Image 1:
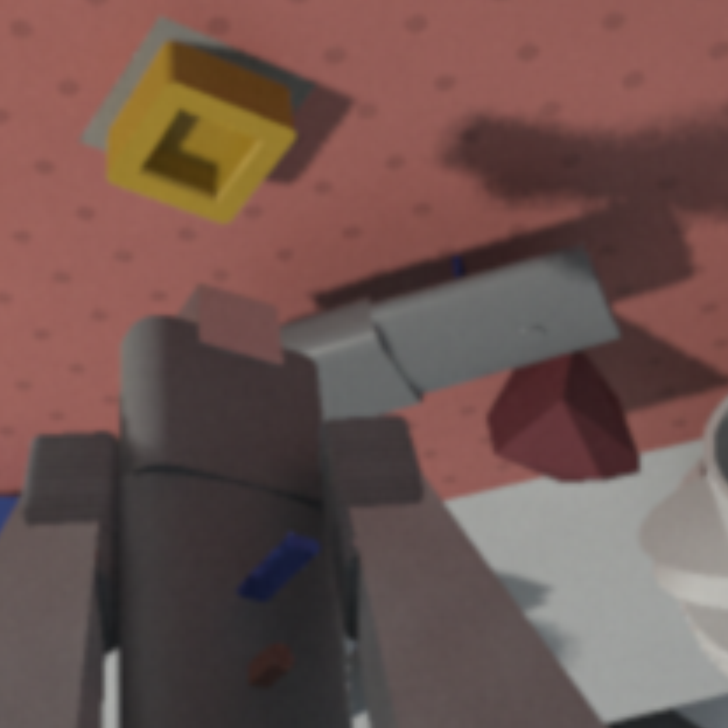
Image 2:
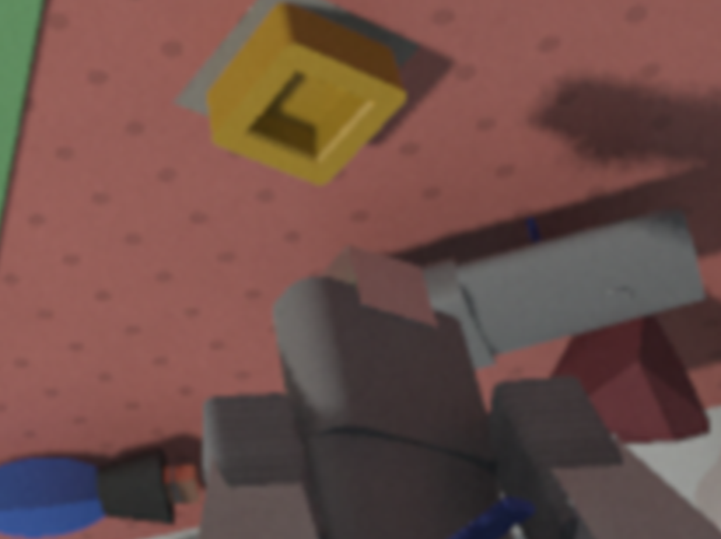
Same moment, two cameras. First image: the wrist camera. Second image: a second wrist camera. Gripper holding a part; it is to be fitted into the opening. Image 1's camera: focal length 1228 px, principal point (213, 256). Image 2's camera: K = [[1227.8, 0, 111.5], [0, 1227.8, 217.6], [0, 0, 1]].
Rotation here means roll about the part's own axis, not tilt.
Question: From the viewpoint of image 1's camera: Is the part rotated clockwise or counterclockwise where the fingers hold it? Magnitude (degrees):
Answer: 28° clockwise

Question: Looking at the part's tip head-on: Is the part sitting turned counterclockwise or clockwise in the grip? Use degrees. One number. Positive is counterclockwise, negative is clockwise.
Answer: 28
